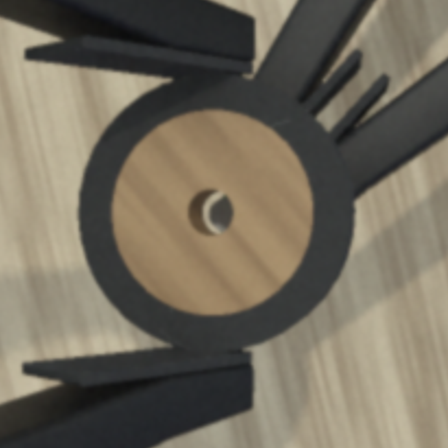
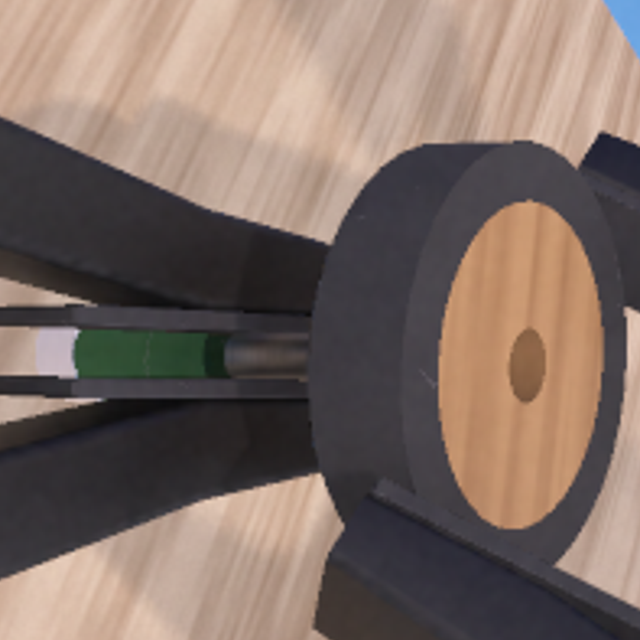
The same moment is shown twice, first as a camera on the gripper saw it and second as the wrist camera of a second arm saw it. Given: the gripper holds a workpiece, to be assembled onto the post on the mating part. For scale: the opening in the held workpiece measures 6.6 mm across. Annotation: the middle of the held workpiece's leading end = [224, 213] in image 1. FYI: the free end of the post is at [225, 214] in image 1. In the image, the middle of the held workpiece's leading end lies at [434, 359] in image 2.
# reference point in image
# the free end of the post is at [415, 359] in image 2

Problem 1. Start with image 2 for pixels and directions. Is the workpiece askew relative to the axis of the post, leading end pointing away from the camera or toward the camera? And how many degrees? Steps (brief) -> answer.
If it were straight, the workpiece would be seen about 55° from end-on
It's seen about 57° from end-on
Its tail end leans 57 - 55 = 2° away from the camera, so its leading end points toward the camera
Final answer: 2° toward
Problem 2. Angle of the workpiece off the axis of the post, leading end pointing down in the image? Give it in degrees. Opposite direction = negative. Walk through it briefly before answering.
Leading end at [434, 359]
10 mm back along its center line: [528, 365]
If it were straight, that would be at [526, 361]
The difference has a component of 4.3 px down in the image
At about 11.41 px/mm, that's 4.3 / 11.41 = 0.4 mm
Its tail end leans asin(0.4 / 10) = 2° that way, so its leading end points up in the image
Final answer: -2
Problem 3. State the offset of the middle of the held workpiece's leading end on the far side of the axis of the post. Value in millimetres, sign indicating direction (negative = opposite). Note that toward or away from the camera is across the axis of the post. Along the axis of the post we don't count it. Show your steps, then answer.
Leading end at [434, 359], post at [415, 359]
Gap along the axis ≈ 2.3 mm
Pushed straight on, it lands at [413, 359]
Its miss has a component of 1.9 px toward the camera
Scale that way ≈ 6.37 px/mm
Offset = 1.9 / 6.37 = 0.3 mm
Final answer: -0.3
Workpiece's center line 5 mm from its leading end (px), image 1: [217, 212]
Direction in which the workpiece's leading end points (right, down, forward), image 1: [0.19, 0.00, 0.98]
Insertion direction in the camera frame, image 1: [0.13, 0.01, 0.99]
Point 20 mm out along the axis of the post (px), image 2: [604, 363]
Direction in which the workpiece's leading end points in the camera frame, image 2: [-0.79, -0.06, 0.61]
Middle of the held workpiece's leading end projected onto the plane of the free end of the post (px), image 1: [226, 213]
